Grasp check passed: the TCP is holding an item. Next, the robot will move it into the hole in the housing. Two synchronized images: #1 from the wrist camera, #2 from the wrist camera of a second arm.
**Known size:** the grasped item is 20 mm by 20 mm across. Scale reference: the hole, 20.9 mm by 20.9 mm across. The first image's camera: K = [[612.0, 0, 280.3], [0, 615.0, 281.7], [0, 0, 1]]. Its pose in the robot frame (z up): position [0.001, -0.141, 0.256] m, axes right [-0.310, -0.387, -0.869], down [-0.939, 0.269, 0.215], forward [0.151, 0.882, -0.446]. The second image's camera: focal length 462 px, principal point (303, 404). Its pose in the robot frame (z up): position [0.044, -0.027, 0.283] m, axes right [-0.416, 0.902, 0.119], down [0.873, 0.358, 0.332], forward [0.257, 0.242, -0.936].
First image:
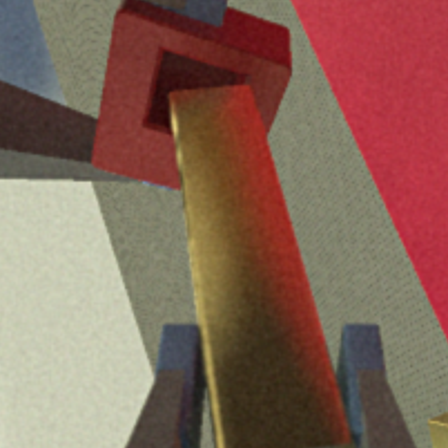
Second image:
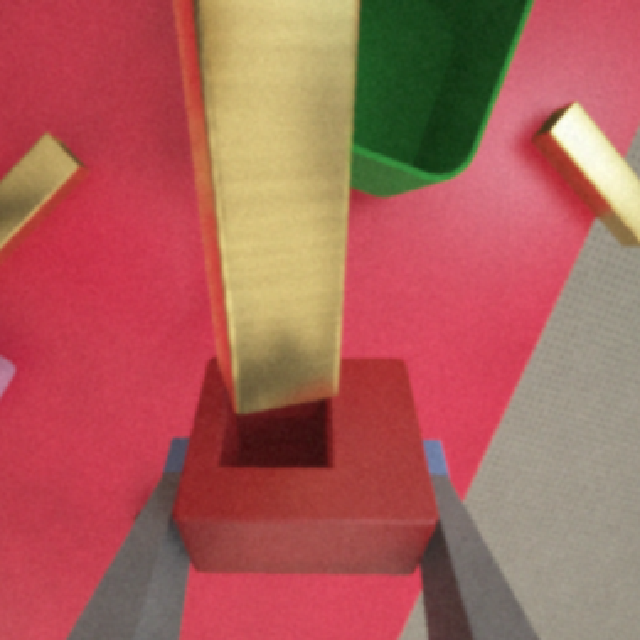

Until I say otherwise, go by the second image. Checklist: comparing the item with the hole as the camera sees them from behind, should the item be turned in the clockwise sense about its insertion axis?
Yes
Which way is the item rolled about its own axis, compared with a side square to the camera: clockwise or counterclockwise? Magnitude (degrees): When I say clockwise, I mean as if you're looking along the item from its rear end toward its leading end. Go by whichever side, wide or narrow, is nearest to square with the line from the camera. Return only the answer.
counterclockwise, 14°
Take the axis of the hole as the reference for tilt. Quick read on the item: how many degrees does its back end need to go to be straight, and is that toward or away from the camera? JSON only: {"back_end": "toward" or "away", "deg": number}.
{"back_end": "toward", "deg": 11}
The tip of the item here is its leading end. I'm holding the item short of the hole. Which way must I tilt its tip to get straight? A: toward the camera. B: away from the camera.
B
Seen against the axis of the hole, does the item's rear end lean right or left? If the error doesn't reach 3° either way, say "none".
none
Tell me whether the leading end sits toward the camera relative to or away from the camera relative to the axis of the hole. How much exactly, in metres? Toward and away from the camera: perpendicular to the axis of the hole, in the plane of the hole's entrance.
away, 0.005 m
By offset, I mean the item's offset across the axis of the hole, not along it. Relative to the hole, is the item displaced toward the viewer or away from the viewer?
Away from the viewer
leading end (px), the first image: (213, 123)
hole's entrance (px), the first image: (195, 102)
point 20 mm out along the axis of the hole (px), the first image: (188, 147)
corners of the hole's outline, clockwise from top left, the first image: (162, 51), (246, 78), (223, 146), (146, 124)
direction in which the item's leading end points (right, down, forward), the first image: [-0.19, -0.75, 0.64]
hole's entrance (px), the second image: (276, 421)
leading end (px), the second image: (275, 376)
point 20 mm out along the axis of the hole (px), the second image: (271, 344)
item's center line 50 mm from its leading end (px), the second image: (262, 67)
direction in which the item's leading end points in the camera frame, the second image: [0.00, 0.81, 0.59]
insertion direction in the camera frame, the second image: [0.00, 0.69, 0.73]
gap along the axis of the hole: 0.007 m
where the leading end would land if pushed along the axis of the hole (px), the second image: (276, 402)
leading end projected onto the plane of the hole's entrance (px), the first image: (215, 107)
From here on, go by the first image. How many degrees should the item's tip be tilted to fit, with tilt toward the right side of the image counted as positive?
11°
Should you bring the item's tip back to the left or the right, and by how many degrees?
The right, 11°
